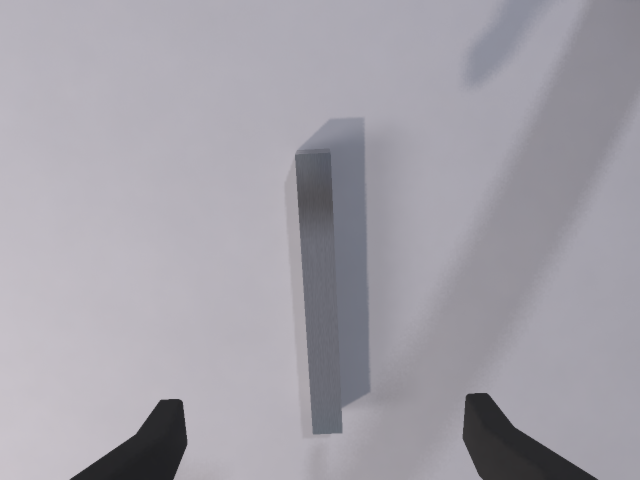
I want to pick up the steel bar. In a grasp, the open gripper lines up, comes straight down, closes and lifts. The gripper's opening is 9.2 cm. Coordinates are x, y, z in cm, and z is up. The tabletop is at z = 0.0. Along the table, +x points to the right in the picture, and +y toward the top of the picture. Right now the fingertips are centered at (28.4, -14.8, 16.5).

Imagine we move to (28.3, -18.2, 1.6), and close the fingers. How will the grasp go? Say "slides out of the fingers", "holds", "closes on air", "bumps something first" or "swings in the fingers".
holds

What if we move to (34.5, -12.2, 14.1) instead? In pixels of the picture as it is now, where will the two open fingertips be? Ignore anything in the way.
(365, 317) and (617, 312)

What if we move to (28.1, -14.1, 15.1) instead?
(189, 378) and (447, 373)

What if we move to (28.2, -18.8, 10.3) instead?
(223, 409) and (414, 405)

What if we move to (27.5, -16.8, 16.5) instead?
(164, 471) and (433, 466)
